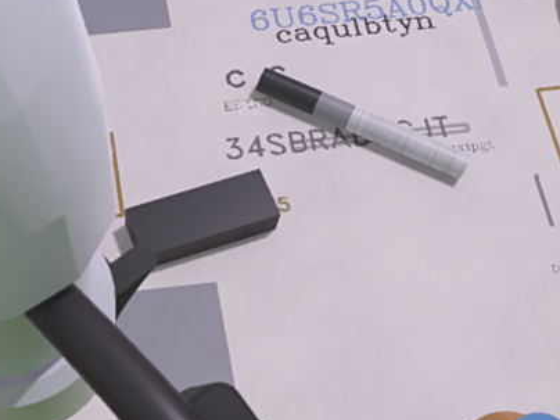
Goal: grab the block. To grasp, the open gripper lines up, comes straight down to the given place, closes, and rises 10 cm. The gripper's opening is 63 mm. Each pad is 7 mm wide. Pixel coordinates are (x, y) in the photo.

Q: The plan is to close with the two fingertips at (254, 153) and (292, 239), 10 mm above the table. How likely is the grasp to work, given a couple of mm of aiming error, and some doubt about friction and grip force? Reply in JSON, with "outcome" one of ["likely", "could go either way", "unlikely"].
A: {"outcome": "could go either way"}
